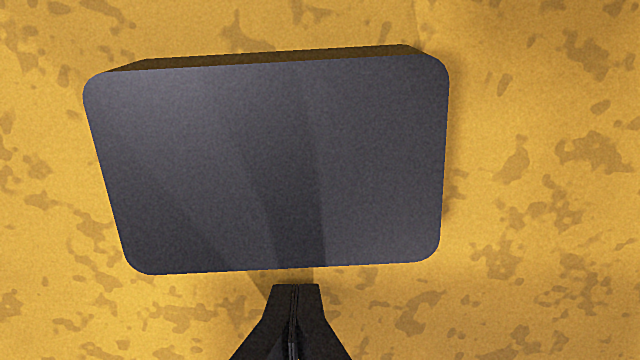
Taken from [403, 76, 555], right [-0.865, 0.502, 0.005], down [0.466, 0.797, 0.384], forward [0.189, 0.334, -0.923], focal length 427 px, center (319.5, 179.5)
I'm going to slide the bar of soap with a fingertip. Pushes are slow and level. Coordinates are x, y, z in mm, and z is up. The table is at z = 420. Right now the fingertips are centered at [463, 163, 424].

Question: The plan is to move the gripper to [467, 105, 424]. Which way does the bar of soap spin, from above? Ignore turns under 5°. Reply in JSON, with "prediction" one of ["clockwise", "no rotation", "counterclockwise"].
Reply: {"prediction": "clockwise"}
